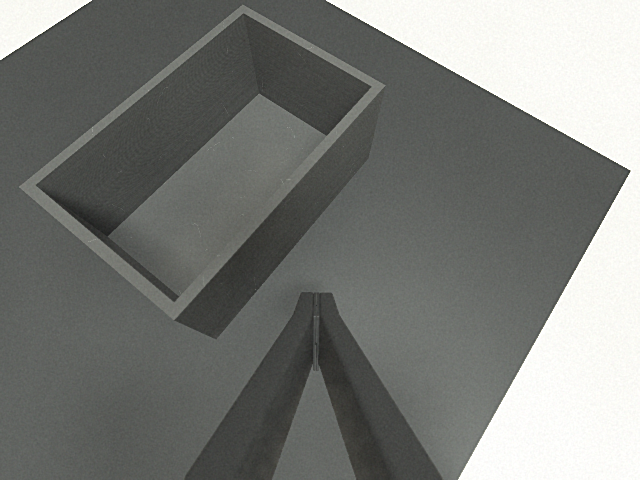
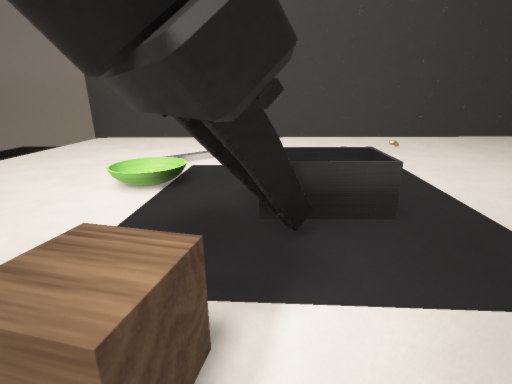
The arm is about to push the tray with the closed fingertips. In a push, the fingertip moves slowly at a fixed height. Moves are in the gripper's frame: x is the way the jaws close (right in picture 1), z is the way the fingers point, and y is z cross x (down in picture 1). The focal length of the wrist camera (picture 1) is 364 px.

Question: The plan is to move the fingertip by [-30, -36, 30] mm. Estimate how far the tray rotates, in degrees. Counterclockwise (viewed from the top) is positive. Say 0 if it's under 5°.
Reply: 0
